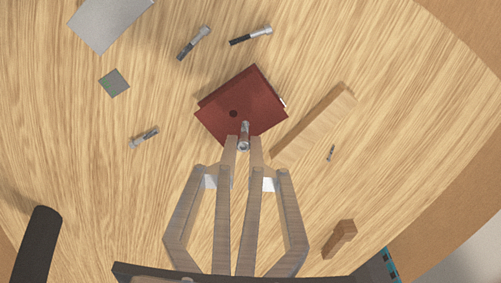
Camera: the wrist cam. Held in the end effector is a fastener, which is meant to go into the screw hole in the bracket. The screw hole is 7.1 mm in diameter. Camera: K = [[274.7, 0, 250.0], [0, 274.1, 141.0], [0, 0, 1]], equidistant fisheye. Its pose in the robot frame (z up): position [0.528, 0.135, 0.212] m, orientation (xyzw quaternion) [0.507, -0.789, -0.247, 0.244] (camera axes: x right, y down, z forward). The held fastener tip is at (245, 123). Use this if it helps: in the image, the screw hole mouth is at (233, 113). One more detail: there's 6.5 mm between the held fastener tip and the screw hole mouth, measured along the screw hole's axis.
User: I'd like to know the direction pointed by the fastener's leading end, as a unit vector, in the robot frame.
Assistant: [-0.19, -0.09, -0.98]

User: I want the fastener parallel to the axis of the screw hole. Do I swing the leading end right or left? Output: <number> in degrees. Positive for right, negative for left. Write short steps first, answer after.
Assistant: Leading end at (245, 123)
30 mm back along its center line: (243, 143)
If it were straight, that would be at (245, 142)
The difference has a component of 2.1 px left
At about 1.4 px/mm, that's 2.1 / 1.4 = 1.5 mm
Its rear end leans asin(1.5 / 30) = 3° that way, so its leading end points right
Final answer: -3

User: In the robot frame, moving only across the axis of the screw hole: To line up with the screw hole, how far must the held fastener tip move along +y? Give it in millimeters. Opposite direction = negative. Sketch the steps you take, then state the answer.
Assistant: Move right ≈ -10.0 mm, along [-0.41, -0.91, 0.11]
Move to the far side ≈ -5.4 mm, along [-0.89, 0.42, 0.15]
y: -10.0 × -0.91 + -5.4 × 0.42 = 6.8 mm
Final answer: 6.8

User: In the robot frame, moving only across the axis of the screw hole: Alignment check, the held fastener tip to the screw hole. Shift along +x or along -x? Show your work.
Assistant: Move right ≈ -10.0 mm, along [-0.41, -0.91, 0.11]
Move to the far side ≈ -5.4 mm, along [-0.89, 0.42, 0.15]
x: -10.0 × -0.41 + -5.4 × -0.89 = 8.9 mm
Final answer: +x

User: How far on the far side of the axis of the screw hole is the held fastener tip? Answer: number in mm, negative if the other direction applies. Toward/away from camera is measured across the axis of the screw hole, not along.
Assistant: 5.4

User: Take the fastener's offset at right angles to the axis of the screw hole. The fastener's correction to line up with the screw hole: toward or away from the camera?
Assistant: Toward
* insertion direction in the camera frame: [-0.03, -0.52, 0.86]
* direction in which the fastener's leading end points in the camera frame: [0.02, -0.53, 0.85]
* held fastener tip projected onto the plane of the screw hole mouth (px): (245, 119)
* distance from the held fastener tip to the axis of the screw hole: 11.4 mm
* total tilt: 3 degrees
